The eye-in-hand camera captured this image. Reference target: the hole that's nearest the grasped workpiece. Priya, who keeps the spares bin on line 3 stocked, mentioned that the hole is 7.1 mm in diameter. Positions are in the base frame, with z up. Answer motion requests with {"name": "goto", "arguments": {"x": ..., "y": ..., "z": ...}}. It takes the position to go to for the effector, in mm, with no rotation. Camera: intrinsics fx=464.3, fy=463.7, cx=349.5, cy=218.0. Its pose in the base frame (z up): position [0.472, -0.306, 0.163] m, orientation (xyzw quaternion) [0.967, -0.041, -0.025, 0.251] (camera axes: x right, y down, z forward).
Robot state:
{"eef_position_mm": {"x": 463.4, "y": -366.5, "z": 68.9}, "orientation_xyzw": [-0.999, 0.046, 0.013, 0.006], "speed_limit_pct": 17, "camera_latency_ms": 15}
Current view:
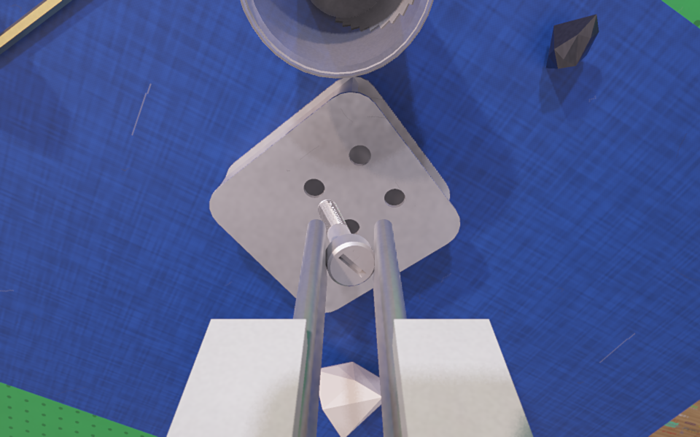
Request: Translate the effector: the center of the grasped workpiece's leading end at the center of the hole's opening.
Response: {"name": "goto", "arguments": {"x": 457.5, "y": -368.3, "z": 50.3}}
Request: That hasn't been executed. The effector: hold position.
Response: {"name": "goto", "arguments": {"x": 463.4, "y": -366.5, "z": 68.9}}
